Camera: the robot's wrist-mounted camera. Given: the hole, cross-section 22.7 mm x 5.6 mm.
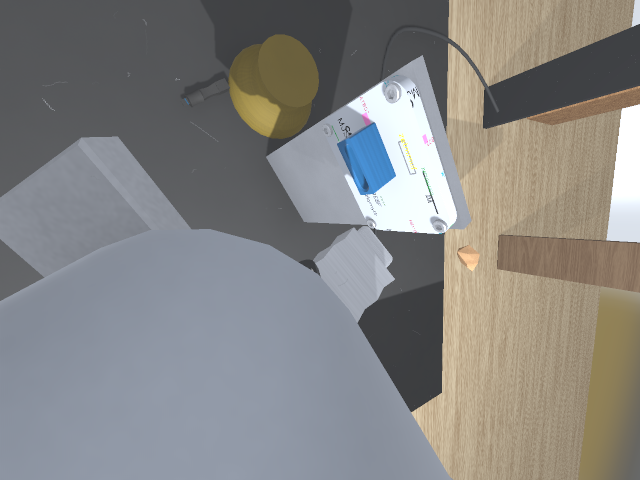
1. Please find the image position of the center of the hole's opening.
(355, 168)
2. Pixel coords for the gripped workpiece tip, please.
(377, 243)
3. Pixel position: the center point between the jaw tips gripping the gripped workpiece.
(318, 297)
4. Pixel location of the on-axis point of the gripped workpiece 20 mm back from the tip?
(351, 270)
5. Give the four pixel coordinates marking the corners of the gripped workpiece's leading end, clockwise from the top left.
(362, 227), (367, 224), (394, 259), (388, 260)
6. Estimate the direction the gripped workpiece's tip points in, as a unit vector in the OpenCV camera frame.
[0.69, -0.60, 0.41]
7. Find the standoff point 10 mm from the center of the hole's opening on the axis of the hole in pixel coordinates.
(340, 179)
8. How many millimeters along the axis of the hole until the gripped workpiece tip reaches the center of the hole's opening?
12.0 mm
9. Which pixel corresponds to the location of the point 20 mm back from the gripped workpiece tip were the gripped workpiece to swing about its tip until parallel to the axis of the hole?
(348, 269)
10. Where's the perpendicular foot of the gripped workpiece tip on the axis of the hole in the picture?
(337, 181)
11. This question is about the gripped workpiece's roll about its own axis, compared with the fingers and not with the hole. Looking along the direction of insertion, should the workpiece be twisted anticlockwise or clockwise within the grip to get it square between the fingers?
clockwise
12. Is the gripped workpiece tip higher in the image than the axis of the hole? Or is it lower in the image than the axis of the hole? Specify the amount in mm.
Lower, 33.8 mm
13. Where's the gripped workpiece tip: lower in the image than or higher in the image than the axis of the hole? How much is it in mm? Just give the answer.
Lower, 33.8 mm
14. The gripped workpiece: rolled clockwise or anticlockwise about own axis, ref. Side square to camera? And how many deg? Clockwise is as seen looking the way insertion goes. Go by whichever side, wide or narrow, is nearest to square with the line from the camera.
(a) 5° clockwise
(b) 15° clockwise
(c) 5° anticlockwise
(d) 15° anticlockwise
b
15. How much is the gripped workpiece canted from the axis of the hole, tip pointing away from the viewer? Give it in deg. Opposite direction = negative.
4
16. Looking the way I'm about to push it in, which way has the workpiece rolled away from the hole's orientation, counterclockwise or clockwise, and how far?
Counterclockwise, 19°.
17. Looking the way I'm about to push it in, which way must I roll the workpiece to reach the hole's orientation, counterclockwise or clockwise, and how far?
Clockwise, 19°.
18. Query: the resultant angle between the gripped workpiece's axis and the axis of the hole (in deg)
5°
